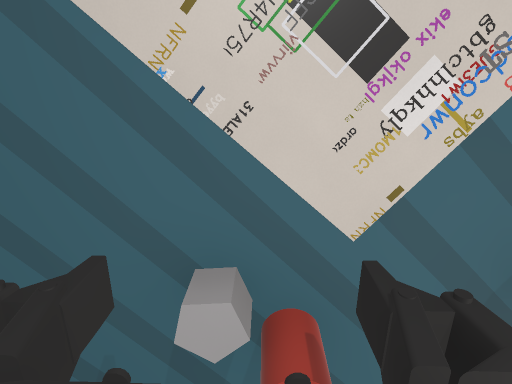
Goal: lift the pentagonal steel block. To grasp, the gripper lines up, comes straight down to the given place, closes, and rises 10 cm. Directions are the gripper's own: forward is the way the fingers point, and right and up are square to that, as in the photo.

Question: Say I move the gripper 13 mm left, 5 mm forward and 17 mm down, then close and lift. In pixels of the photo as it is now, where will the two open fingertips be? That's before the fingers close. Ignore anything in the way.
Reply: [90, 310] and [316, 315]

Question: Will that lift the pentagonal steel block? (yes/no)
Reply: no
